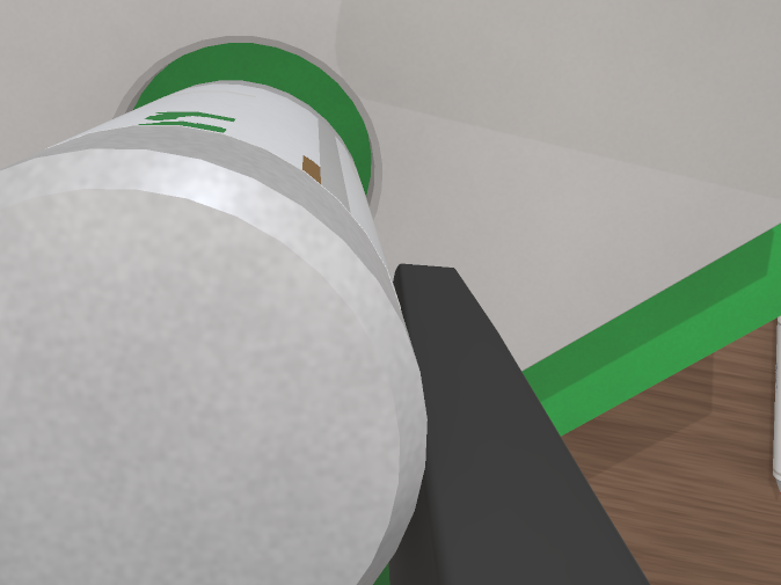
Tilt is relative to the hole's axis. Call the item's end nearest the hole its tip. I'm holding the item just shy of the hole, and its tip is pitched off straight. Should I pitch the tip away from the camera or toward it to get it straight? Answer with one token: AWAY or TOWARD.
TOWARD
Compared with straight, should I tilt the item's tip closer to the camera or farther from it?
Closer to the camera.
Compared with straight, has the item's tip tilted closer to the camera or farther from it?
Farther from the camera.
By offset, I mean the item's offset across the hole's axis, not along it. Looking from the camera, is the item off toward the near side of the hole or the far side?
Far side
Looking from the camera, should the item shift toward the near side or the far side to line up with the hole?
Near side
